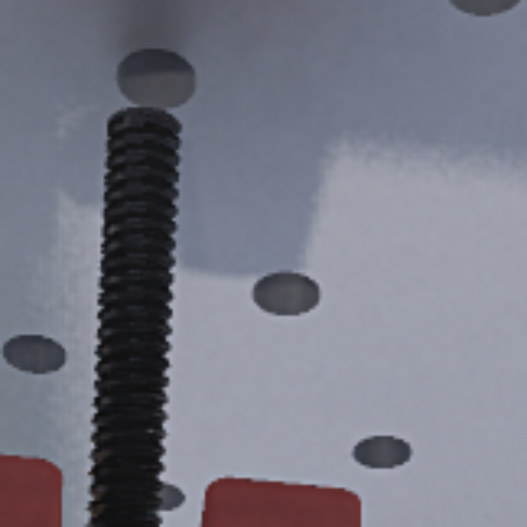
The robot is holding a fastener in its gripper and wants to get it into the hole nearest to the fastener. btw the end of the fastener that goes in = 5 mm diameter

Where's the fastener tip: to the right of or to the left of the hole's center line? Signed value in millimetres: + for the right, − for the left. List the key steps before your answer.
Tip at (144, 121), hole at (156, 79)
Gap along the axis ≈ 2.8 mm
Pushed straight in, it lands at (147, 89)
Its miss has a component of 8.2 px to the left
Scale that way ≈ 15.4 px/mm
Offset = 8.2 / 15.4 = 0.5 mm
Answer: -0.5

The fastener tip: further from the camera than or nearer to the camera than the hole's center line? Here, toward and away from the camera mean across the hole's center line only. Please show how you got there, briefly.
Tip at (144, 121), hole at (156, 79)
Gap along the axis ≈ 2.8 mm
Pushed straight in, it lands at (147, 89)
Its miss has a component of 10.3 px further from the camera
Scale that way ≈ 11.51 px/mm
Offset = 10.3 / 11.51 = 0.9 mm
Answer: further

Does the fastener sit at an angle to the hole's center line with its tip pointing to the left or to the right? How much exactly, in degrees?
left, 2°

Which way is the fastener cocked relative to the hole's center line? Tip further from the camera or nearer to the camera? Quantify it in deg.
nearer, 21°

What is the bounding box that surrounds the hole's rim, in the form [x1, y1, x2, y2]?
[115, 48, 197, 110]

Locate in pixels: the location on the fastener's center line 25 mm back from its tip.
(125, 503)

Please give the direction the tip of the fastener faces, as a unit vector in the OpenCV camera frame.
[0.04, -1.00, 0.09]

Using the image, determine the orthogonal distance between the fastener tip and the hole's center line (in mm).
1.0 mm
